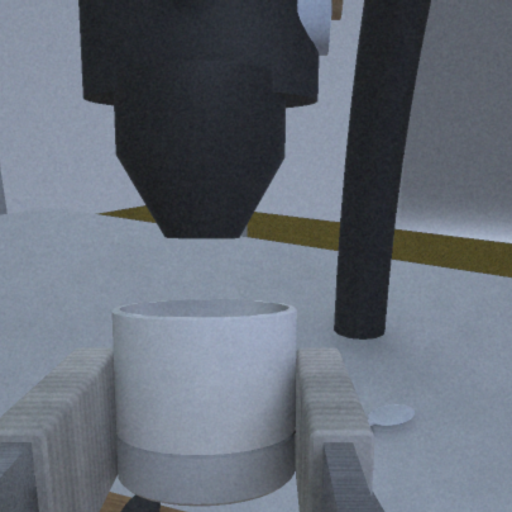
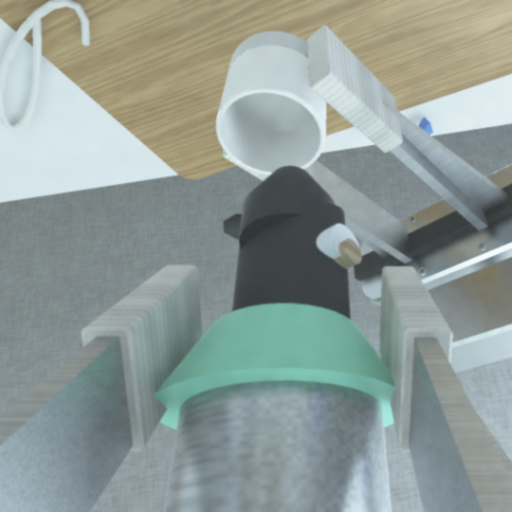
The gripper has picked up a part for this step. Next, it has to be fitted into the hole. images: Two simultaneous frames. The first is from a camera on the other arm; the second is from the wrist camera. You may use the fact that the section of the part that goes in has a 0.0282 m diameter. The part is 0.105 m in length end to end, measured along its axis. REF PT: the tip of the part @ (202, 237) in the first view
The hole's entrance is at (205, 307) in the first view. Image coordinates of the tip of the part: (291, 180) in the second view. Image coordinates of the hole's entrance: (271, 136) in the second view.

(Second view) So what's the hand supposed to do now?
Tilt the part's back end 2 degrees left, pivoting on its leading end. Shift the part 8 mm left and 6 mm toward the camera. Then push it straight in.
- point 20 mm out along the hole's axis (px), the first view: (204, 200)
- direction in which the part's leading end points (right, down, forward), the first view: [-0.01, 0.98, 0.20]
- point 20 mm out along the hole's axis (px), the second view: (265, 180)
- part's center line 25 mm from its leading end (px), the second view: (289, 243)
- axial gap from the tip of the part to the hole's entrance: 13 mm
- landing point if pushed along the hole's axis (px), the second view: (293, 152)
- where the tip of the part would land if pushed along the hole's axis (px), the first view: (203, 312)
